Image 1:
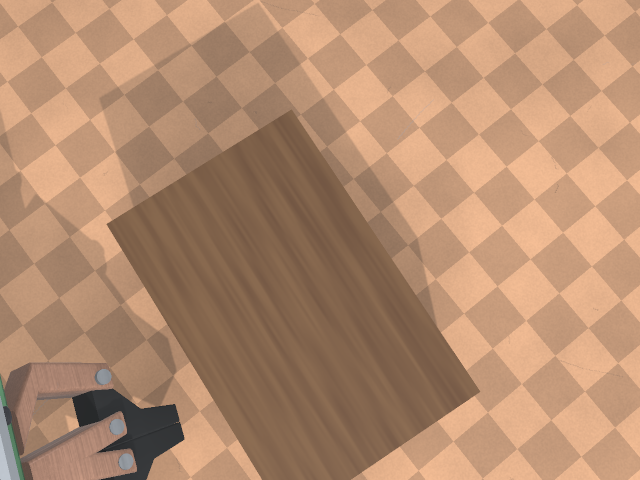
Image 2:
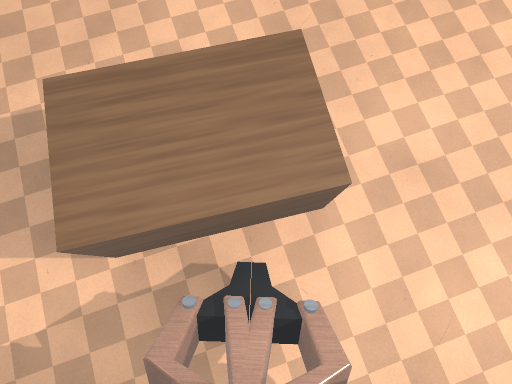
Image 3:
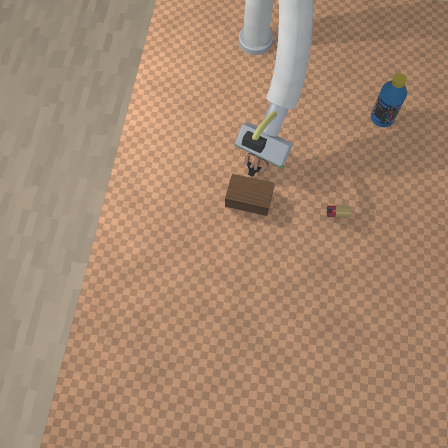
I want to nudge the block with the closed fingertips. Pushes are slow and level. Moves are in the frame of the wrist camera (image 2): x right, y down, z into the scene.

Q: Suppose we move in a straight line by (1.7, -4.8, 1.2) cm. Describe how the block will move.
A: It slides, and turns counterclockwise by about 25° (seen from above).
